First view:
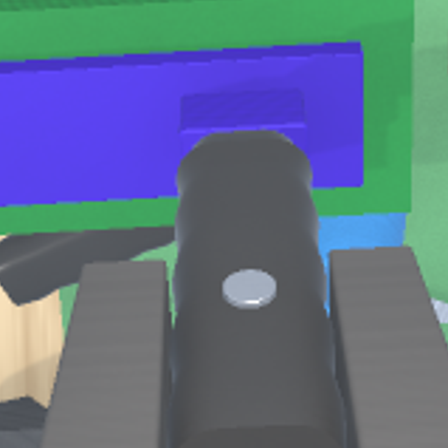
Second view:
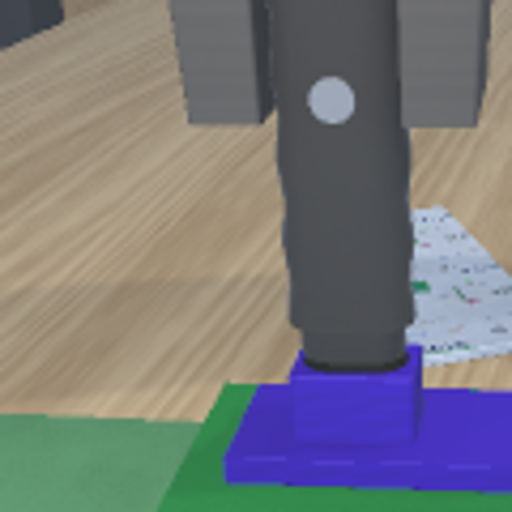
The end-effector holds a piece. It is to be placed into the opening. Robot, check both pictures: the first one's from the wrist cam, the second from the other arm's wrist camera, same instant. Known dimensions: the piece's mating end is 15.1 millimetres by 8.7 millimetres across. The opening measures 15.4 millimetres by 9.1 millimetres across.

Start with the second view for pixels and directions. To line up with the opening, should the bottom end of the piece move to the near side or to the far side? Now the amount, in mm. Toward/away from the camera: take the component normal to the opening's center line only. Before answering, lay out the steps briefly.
The second view: leading end at (354, 351), opening at (356, 358)
The first view: leading end at (243, 156), opening at (245, 164)
Let g be the gap along the axis, d the offset away from the second view's camera, and s the offset to the right in the second view
s ≈ -0.3 mm
In the second view it looks 1.1 mm out along the axis: 0.89 g + 0.45 d = 1.1
In the first view it looks -1.0 mm out along the axis: 0.52 g + 0.84 d + 0.15 s = -1.0
Solving: g = 2.6 mm, d = -2.8 mm
=> far side, 2.8 mm
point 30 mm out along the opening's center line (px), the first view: (253, 294)
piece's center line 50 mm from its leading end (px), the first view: (255, 409)
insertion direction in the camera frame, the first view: [-0.02, -0.44, 0.90]
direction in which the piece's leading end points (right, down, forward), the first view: [-0.01, -0.44, 0.90]
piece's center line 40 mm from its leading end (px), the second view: (340, 74)
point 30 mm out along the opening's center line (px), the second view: (345, 160)
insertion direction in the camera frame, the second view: [0.02, 0.91, 0.40]
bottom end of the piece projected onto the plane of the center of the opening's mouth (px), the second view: (355, 367)
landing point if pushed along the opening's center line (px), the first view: (242, 147)
